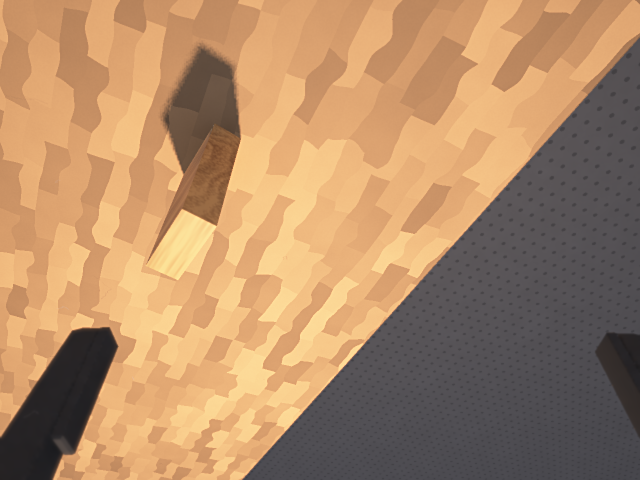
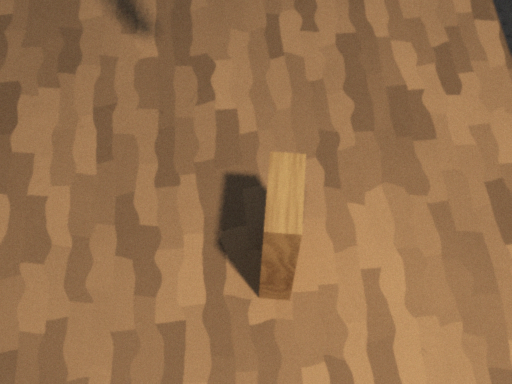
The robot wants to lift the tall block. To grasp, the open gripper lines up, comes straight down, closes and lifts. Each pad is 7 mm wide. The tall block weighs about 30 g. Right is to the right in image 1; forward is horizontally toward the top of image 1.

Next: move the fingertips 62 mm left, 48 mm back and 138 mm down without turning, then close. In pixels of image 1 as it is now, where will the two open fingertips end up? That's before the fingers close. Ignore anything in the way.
(112, 177) and (324, 179)

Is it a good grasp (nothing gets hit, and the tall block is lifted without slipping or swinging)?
Yes.
